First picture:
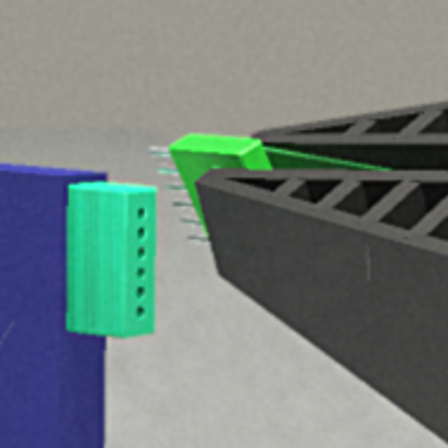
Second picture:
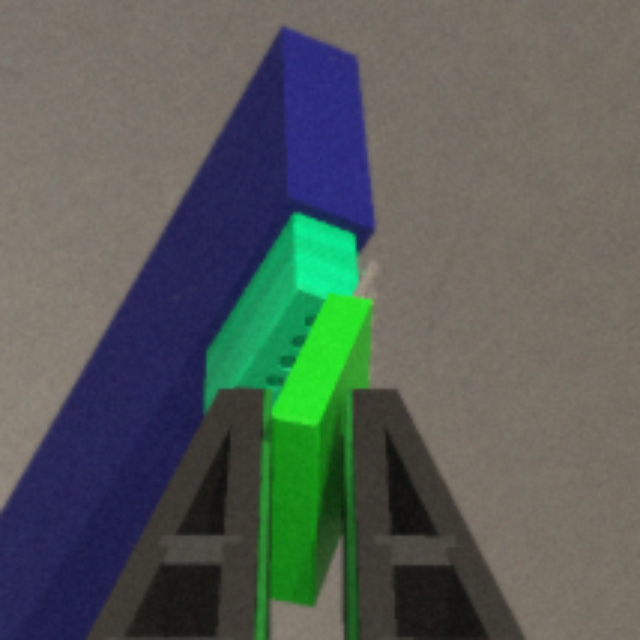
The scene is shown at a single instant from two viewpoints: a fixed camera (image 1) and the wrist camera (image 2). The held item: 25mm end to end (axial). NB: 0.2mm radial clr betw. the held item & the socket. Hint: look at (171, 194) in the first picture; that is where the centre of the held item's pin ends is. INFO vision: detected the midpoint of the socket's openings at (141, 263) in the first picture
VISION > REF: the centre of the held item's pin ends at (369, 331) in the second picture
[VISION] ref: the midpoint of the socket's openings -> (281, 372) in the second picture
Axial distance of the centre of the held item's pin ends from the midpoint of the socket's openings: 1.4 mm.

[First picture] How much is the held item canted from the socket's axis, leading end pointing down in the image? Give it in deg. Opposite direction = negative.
-1.1
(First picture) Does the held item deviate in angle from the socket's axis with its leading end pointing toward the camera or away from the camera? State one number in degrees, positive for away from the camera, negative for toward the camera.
19.6
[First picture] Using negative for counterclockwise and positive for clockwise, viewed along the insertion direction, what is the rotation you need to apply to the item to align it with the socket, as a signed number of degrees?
+26.6°
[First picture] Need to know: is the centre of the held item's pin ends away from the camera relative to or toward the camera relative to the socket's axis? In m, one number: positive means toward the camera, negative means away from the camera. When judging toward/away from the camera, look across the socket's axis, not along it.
-0.0028
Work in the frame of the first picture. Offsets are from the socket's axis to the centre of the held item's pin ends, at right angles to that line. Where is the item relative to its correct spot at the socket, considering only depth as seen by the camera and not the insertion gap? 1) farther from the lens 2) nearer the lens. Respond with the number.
1
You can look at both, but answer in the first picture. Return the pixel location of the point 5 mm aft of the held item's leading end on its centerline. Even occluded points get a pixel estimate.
(191, 196)
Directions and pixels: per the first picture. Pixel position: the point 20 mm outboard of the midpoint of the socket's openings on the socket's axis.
(264, 277)
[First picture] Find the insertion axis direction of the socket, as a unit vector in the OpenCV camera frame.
[-0.82, -0.07, 0.57]
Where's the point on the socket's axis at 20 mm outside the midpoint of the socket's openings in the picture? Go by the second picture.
(285, 558)
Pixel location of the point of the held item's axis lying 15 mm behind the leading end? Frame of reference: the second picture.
(326, 434)
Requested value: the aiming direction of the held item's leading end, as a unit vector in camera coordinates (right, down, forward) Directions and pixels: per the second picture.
[0.25, -0.34, 0.91]
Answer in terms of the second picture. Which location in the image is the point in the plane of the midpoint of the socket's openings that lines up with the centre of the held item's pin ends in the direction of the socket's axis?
(368, 319)
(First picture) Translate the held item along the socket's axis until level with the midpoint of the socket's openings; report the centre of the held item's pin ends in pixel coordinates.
(163, 193)
